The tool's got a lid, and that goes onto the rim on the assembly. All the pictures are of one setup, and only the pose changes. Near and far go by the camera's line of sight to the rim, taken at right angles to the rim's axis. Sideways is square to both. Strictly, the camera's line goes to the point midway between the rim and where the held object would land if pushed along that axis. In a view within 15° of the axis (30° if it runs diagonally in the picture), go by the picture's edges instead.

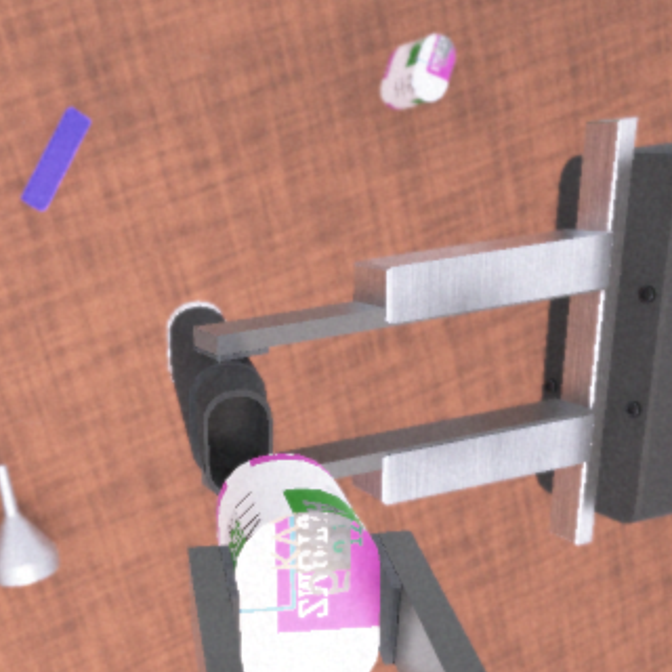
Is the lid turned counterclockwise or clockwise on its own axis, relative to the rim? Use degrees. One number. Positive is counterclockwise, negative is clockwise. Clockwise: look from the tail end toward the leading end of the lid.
0

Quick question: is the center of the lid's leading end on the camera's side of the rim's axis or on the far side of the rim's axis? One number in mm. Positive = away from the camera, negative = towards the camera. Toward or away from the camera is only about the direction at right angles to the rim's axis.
0.0

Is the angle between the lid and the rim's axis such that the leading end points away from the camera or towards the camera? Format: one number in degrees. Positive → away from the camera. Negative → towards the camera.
0

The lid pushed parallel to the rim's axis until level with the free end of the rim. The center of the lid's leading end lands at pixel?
[238, 446]

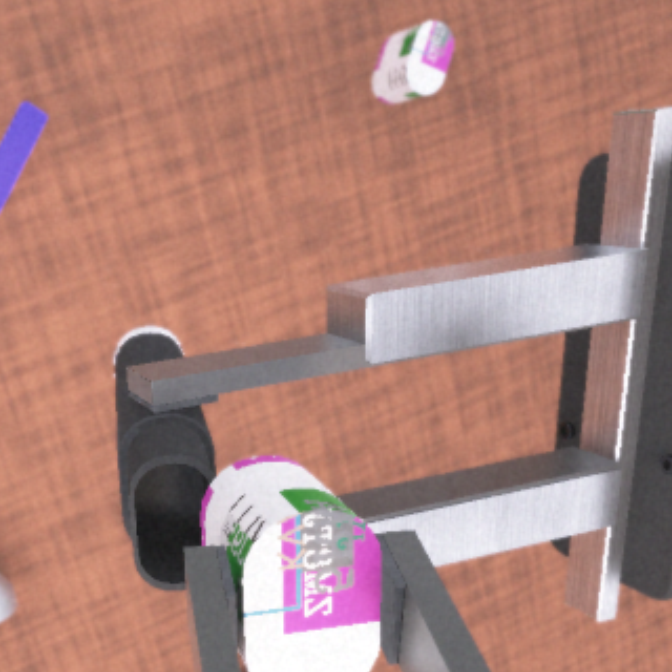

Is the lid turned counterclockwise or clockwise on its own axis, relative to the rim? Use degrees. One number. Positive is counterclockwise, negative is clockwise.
0

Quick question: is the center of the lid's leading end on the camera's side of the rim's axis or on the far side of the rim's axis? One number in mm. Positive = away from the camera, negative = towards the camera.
6.7

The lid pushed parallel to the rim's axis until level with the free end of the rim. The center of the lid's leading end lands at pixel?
[258, 535]

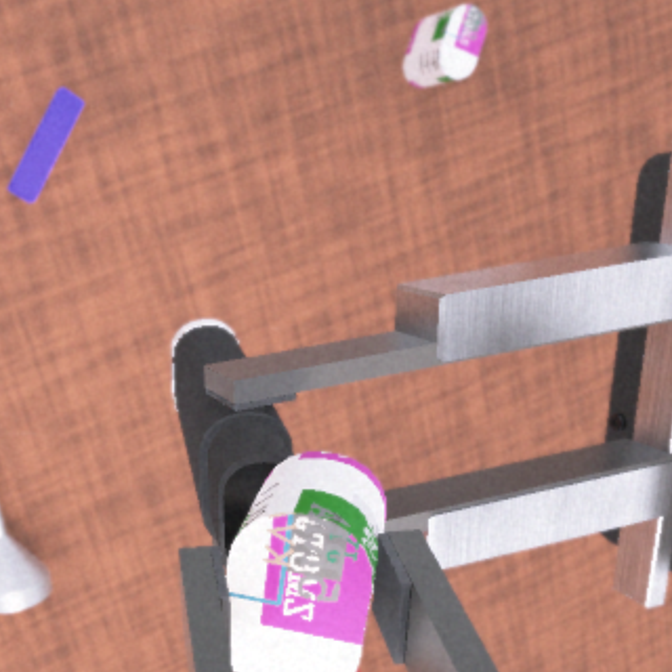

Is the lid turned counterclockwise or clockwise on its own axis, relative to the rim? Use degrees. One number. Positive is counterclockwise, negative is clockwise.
-7

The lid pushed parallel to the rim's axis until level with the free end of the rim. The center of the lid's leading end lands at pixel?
[305, 512]

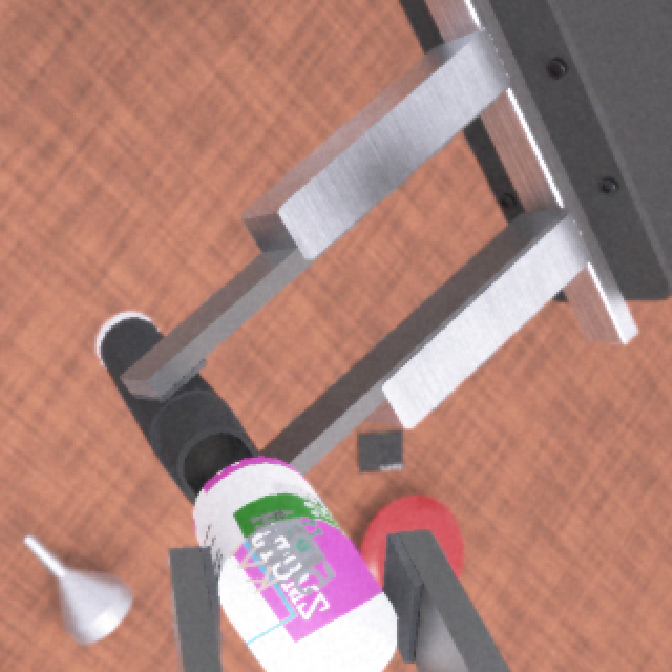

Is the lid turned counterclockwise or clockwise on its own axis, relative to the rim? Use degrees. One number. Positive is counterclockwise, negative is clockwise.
-1

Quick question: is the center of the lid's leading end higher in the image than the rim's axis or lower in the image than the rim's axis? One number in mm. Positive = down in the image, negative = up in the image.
0.2

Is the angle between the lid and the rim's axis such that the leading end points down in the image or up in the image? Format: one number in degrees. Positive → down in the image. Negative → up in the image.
0

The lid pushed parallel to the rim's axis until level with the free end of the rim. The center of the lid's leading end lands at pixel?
[231, 485]
